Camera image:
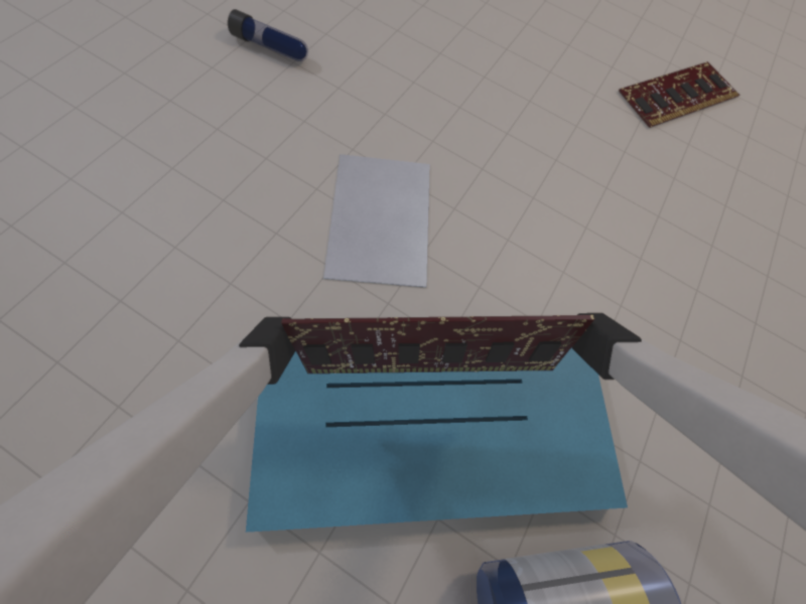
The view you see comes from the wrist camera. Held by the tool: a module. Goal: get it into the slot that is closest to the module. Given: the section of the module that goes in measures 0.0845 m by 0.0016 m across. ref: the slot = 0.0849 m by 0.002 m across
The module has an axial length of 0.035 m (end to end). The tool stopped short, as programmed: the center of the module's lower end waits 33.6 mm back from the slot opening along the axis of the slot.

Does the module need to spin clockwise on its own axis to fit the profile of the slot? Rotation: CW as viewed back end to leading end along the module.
No
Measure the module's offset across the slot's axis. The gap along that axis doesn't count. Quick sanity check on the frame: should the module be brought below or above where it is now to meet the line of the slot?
Above
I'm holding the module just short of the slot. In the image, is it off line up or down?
down
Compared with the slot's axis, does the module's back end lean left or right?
Left
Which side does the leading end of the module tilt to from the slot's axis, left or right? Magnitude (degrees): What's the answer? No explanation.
Right, 5.8°
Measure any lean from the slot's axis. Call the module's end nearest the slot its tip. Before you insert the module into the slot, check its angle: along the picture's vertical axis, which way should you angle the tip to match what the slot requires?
Up
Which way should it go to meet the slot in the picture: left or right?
Right
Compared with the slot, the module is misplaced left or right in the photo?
Left
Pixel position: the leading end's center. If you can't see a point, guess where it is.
(430, 370)
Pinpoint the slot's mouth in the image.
(427, 383)
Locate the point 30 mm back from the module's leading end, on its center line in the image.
(436, 327)
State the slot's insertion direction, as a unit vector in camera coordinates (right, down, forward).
[-0.11, 0.36, 0.93]
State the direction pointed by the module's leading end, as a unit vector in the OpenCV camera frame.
[0.00, 0.55, 0.84]
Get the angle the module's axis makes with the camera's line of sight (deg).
23.5°
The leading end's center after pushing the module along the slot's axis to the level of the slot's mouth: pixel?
(417, 385)
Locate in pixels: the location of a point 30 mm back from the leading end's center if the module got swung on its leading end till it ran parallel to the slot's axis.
(449, 349)
